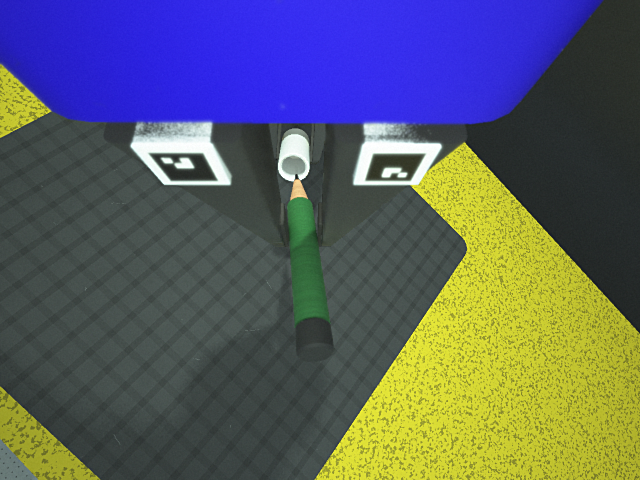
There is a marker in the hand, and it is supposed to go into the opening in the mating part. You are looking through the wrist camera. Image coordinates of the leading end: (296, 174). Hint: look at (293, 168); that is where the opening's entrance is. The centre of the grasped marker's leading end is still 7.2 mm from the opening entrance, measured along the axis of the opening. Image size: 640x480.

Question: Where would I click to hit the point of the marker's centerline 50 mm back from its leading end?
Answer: (301, 223)
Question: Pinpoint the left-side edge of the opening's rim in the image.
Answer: (281, 166)
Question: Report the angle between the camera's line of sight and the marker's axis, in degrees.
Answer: 34°
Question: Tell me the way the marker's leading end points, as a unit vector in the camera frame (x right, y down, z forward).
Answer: [-0.11, -0.71, 0.70]
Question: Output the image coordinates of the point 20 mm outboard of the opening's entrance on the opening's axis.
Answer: (292, 182)
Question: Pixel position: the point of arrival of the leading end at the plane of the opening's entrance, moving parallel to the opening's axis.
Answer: (296, 169)
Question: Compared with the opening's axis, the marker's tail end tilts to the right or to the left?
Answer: Right
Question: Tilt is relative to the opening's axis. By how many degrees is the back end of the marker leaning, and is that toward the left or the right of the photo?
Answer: 6°, toward the right.
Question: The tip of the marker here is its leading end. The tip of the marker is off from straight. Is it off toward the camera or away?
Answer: toward
